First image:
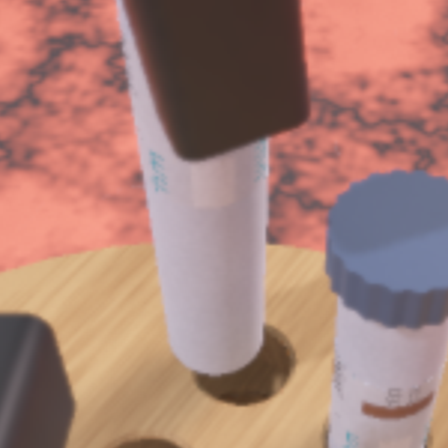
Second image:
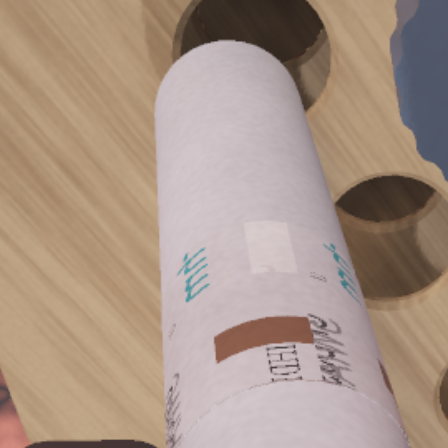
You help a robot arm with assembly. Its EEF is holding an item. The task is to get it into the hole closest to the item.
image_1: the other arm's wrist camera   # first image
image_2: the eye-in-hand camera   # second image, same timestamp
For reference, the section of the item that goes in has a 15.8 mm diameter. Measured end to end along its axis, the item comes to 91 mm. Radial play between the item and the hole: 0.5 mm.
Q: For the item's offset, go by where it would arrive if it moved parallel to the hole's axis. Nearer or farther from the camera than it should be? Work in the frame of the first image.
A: farther

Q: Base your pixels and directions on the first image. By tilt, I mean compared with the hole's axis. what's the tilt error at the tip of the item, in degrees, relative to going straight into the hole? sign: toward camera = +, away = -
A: -6°

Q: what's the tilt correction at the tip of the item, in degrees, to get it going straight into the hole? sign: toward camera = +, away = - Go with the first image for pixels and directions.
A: +6°

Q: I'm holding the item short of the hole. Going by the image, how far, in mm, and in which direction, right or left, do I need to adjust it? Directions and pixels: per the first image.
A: 4.1 mm, right

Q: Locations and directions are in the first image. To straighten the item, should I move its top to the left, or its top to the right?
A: Top to the left

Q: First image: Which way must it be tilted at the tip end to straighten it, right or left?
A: right
